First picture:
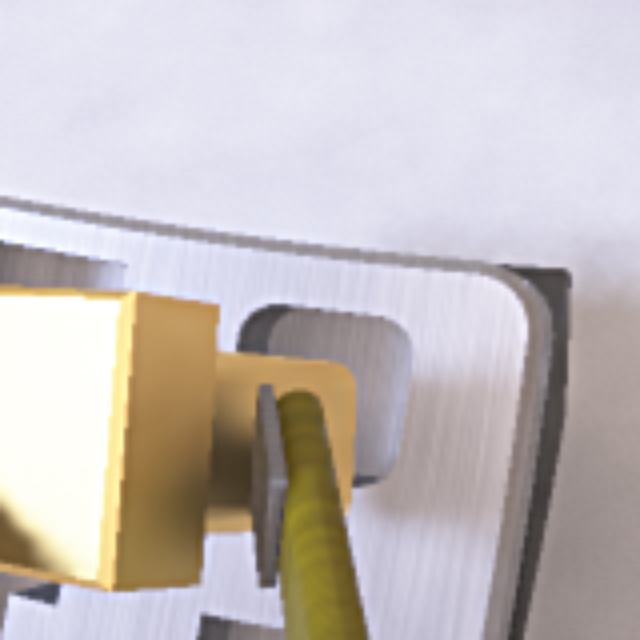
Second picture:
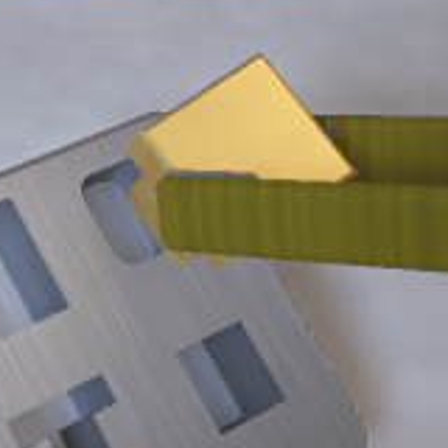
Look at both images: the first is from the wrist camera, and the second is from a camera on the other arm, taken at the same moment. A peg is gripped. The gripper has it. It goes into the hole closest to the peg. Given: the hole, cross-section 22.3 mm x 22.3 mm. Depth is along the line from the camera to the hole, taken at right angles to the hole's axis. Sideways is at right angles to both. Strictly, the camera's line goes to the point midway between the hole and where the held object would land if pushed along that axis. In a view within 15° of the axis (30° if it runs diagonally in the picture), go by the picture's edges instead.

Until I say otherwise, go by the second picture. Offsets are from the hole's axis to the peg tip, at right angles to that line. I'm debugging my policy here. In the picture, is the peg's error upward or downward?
Downward

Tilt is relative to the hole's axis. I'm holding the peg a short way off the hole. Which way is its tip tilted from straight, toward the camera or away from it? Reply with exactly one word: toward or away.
away

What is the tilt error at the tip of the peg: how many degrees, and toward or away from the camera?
20° away from the camera

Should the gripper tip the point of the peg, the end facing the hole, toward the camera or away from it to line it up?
Toward the camera

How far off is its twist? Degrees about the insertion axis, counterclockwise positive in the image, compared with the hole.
+7

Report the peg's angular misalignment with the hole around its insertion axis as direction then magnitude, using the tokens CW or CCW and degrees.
CCW 7
